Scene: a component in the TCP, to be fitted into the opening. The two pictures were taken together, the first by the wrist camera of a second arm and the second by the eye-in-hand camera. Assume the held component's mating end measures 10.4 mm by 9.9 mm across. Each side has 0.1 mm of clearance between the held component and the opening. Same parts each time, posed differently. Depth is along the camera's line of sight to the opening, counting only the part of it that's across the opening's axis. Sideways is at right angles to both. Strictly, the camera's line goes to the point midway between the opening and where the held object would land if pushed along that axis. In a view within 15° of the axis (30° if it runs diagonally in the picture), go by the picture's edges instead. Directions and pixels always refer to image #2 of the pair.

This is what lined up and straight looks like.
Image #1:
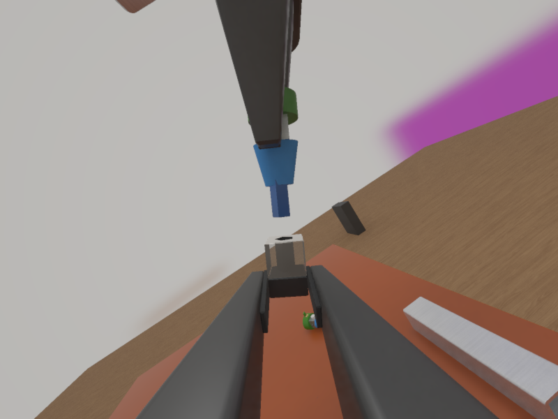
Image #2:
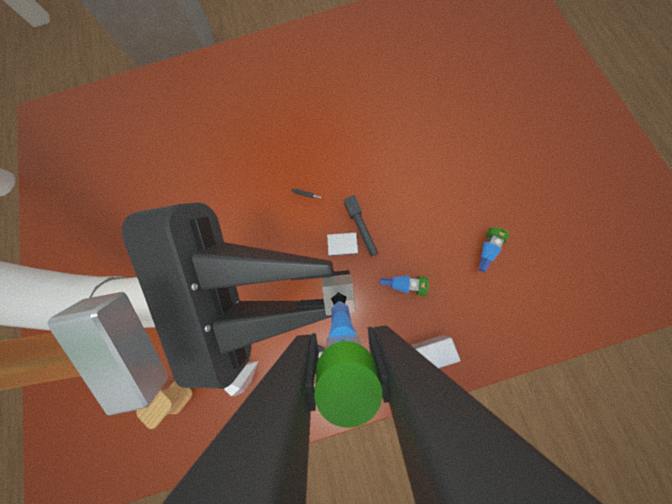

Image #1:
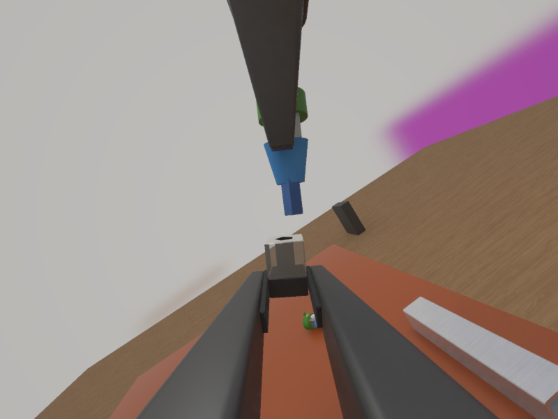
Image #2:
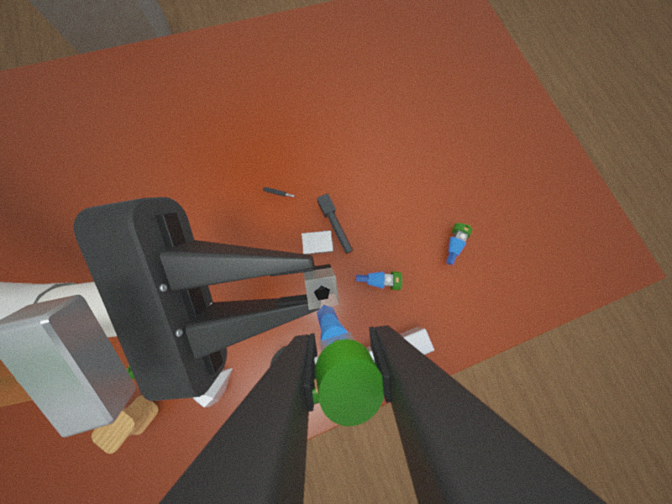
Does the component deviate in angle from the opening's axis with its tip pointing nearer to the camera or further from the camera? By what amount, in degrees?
further, 1.3°
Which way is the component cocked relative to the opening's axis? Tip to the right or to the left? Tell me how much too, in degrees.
left, 2.2°
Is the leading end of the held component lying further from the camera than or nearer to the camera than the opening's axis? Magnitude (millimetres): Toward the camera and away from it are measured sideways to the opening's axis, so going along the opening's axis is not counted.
further, 7 mm
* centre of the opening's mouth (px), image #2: (322, 293)
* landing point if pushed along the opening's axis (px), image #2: (323, 303)

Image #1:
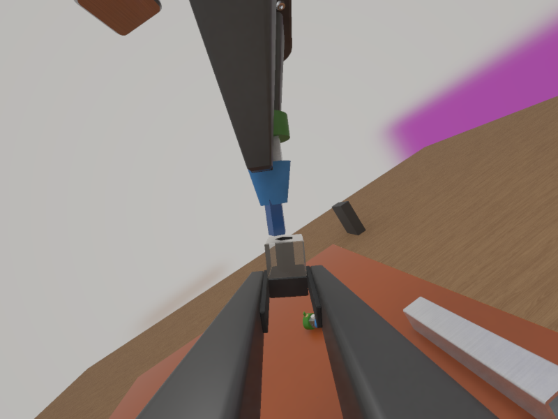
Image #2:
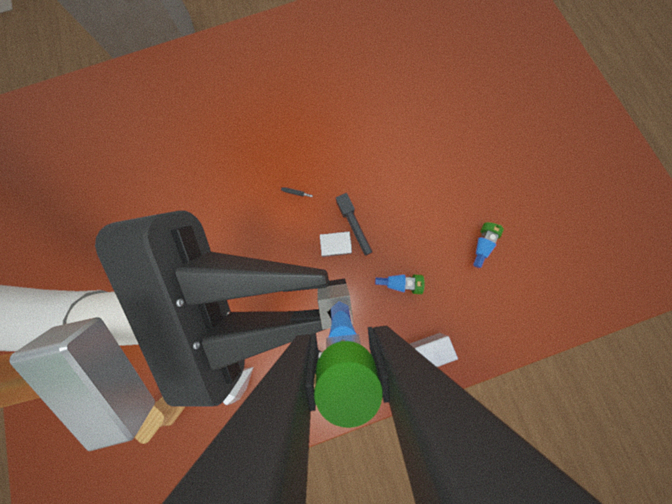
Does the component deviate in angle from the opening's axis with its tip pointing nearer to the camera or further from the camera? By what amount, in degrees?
further, 1.9°
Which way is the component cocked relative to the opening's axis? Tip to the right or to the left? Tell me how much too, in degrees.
right, 2.0°
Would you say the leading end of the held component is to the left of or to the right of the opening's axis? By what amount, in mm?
right, 3 mm
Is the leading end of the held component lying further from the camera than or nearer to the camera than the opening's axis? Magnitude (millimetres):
nearer, 4 mm
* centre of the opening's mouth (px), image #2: (335, 313)
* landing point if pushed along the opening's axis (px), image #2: (339, 307)

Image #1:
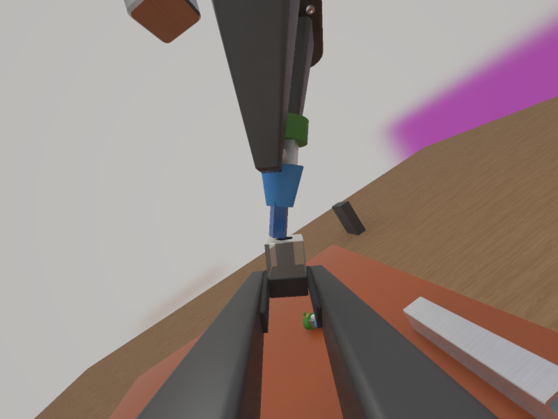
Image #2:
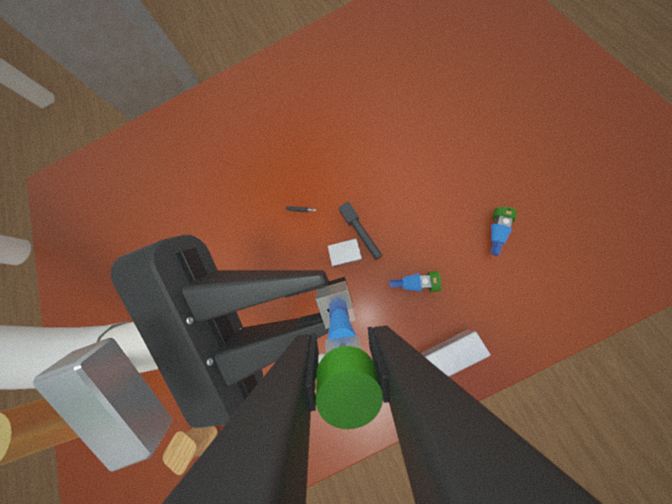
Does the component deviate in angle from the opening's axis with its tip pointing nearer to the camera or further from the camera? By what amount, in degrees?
nearer, 8.2°
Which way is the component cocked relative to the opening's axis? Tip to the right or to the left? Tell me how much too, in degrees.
left, 2.2°
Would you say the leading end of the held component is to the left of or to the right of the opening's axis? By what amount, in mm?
right, 1 mm
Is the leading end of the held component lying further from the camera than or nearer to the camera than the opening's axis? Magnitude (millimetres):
nearer, 4 mm
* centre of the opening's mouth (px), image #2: (336, 310)
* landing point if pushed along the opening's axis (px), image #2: (337, 303)

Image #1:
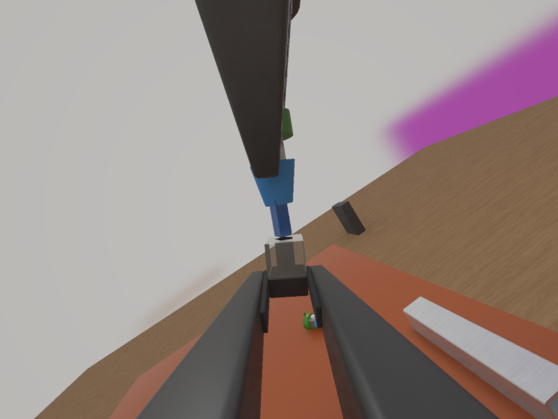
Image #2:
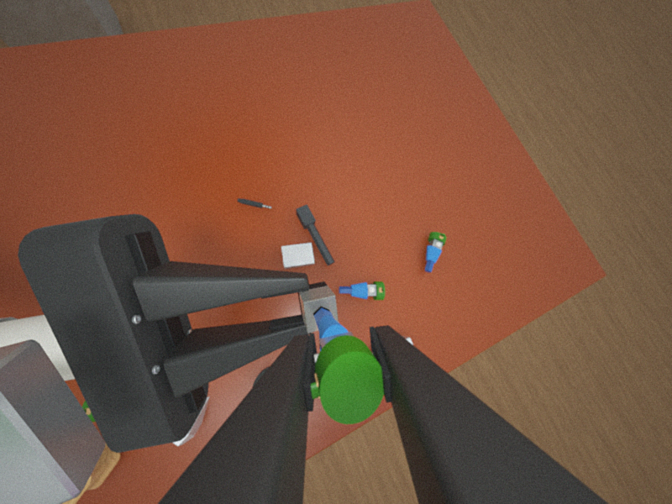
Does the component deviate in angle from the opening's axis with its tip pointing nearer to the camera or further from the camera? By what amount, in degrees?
further, 4.8°
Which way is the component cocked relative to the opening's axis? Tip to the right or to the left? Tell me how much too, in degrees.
right, 1.9°
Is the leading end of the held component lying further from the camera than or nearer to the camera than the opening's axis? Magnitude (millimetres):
0 mm
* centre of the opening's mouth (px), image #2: (321, 314)
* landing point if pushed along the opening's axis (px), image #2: (321, 314)
